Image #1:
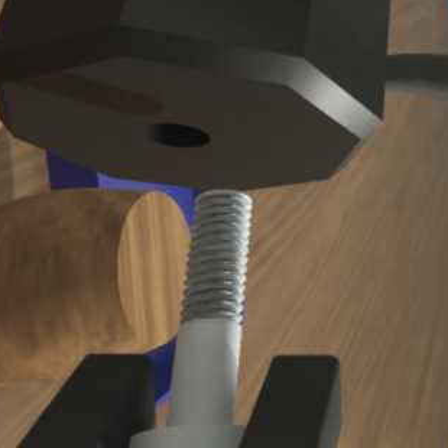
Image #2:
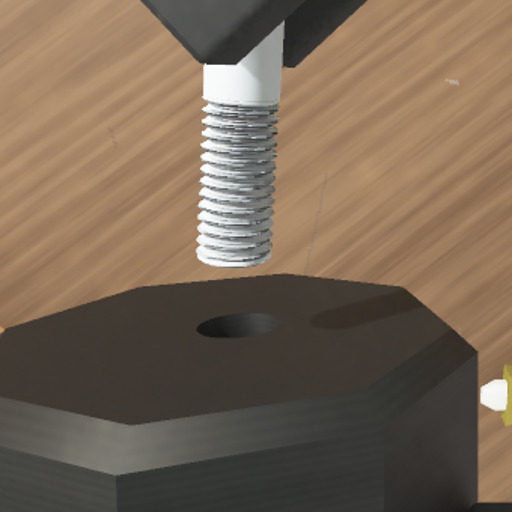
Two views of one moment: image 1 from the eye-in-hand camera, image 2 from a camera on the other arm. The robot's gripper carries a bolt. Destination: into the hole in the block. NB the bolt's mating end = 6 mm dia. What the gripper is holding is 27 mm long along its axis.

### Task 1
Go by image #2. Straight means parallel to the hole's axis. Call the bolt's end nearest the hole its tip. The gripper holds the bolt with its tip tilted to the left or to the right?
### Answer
The tip is tilted to the left.
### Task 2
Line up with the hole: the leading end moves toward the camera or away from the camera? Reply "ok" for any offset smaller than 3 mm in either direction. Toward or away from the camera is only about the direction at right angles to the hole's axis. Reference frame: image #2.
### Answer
away
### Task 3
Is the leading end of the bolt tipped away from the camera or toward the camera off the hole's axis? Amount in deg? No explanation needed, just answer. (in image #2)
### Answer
7 degrees away
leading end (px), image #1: (223, 199)
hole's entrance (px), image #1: (177, 135)
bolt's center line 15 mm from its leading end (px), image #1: (207, 349)
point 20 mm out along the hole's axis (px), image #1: (137, 322)
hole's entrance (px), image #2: (239, 325)
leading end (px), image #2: (234, 256)
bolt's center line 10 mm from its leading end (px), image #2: (240, 136)
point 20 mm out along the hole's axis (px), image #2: (234, 106)
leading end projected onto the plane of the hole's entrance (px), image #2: (236, 352)
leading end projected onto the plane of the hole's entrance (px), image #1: (235, 129)
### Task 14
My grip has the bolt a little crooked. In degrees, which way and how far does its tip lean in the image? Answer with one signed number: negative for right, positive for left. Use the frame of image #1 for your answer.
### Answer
3°
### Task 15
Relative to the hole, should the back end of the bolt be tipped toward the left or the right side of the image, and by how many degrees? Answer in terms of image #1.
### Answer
Toward the left side, 3 degrees
